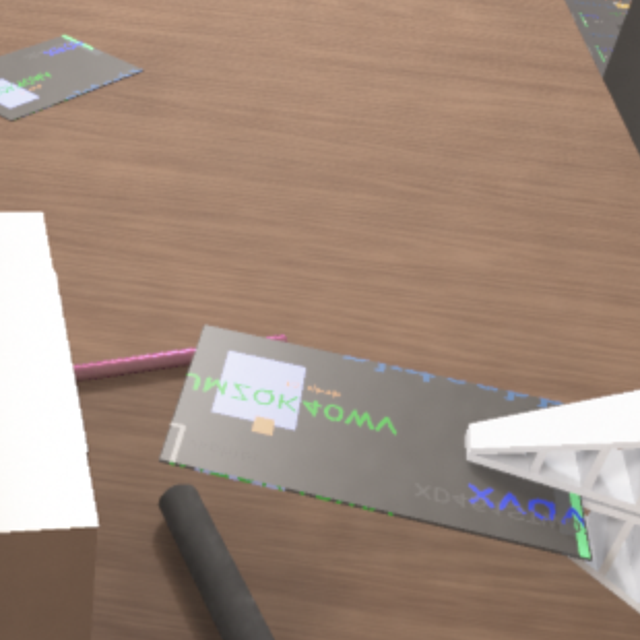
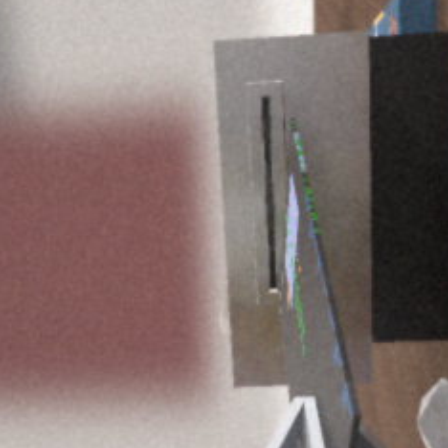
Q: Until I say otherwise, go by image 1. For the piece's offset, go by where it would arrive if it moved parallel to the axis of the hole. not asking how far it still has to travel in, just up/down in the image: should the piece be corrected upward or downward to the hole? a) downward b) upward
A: b
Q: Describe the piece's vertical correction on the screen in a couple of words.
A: Move it up
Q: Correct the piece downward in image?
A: No
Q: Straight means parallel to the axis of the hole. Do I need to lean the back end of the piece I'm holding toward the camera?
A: No.
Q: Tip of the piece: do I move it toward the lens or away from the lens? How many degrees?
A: Toward the lens, 16.3°
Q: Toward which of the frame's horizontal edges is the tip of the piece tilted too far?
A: Toward the top edge
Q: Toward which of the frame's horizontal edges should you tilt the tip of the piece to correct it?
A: Toward the bottom edge
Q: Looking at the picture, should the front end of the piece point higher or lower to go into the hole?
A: lower
